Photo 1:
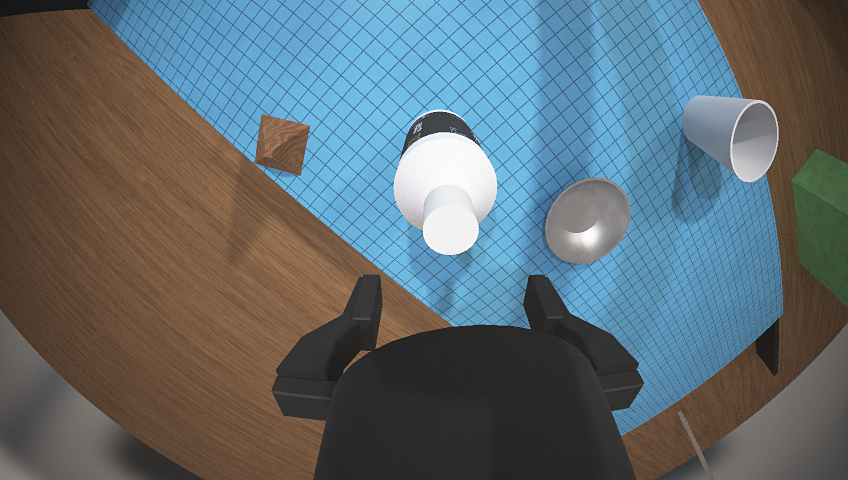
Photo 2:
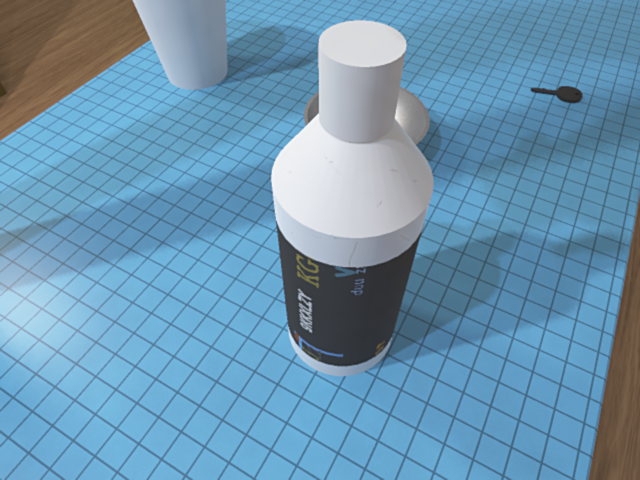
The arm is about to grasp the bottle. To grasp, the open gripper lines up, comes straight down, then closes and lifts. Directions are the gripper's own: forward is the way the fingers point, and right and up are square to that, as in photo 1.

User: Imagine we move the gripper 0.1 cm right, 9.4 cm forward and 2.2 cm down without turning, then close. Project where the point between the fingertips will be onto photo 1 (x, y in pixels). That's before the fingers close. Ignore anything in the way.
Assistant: (445, 228)

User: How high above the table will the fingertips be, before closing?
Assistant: 15.4 cm

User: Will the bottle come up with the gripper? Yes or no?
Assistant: No

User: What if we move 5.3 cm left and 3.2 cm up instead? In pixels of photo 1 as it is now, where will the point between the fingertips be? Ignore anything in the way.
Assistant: (296, 209)

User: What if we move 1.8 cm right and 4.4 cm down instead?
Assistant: (488, 368)

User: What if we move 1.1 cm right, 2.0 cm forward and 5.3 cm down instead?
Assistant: (468, 350)

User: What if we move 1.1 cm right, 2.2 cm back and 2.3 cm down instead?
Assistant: (484, 379)

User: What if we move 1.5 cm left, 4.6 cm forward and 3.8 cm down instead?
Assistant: (417, 295)

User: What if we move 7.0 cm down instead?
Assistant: (446, 401)

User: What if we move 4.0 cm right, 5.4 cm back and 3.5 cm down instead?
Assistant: (571, 462)

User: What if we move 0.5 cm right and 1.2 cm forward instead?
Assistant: (466, 273)
